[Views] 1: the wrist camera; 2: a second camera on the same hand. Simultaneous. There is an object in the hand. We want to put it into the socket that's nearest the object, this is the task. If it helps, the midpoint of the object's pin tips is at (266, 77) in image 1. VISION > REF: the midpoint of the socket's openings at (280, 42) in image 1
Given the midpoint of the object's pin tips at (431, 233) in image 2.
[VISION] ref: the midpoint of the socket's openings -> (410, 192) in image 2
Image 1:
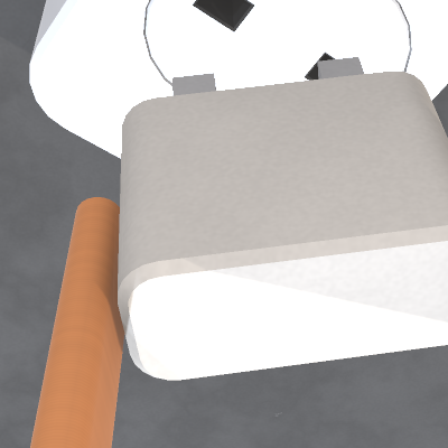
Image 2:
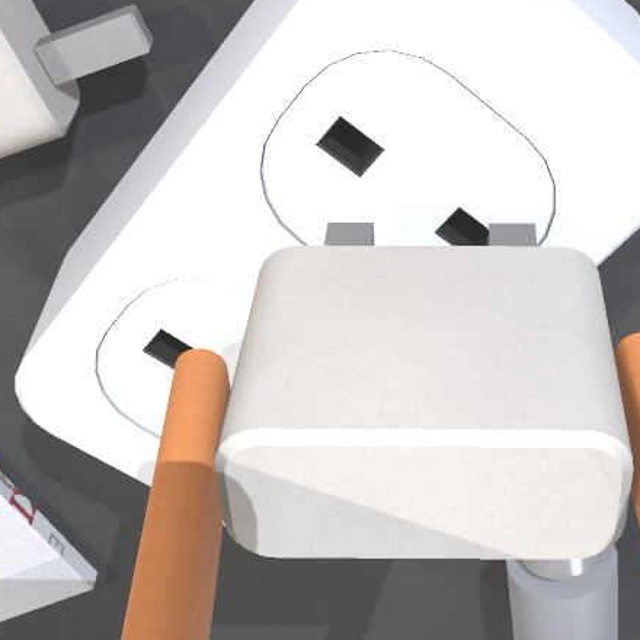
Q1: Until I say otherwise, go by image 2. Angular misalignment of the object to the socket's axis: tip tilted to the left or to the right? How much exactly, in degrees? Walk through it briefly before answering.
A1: Tip at (431, 233)
50 mm back along its center line: (424, 480)
If it were straight, that would be at (444, 478)
The difference has a component of 20.5 px to the left
At about 9.59 px/mm, that's 20.5 / 9.59 = 2.1 mm
Its tail end leans asin(2.1 / 50) = 2° that way, so its tip points to the right
Final answer: right, 2°
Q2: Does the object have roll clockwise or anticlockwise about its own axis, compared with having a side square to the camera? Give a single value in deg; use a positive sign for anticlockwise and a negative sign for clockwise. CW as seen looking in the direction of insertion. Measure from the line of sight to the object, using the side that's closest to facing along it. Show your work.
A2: Across its tip, its midline runs from (328, 233) to (533, 234)
Square to the camera, that would run from (328, 230) to (533, 236)
So it's rolled about 2° anticlockwise
Final answer: +2
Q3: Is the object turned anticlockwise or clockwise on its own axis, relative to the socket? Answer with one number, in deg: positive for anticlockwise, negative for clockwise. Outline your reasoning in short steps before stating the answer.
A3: Across its tip, its midline runs from (328, 233) to (533, 234)
Matched to the socket, that would run from (350, 172) to (506, 290)
So it's rolled about 41° anticlockwise
Final answer: +41
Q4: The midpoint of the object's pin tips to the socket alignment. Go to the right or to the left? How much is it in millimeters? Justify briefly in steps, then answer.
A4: Tip at (431, 233), socket at (410, 192)
Gap along the axis ≈ 11.4 mm
Pushed straight in, it lands at (429, 193)
Its miss has a component of 18.8 px to the right
Scale that way ≈ 6.87 px/mm
Offset = 18.8 / 6.87 = 2.7 mm
Final answer: left, 2.7 mm
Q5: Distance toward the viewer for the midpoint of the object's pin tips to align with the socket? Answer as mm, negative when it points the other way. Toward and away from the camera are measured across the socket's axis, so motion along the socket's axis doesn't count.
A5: +0.4
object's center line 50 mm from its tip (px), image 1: (307, 291)
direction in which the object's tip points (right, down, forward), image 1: [-0.13, -0.64, 0.76]
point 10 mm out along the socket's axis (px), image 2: (411, 227)
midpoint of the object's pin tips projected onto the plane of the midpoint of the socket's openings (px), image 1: (263, 42)
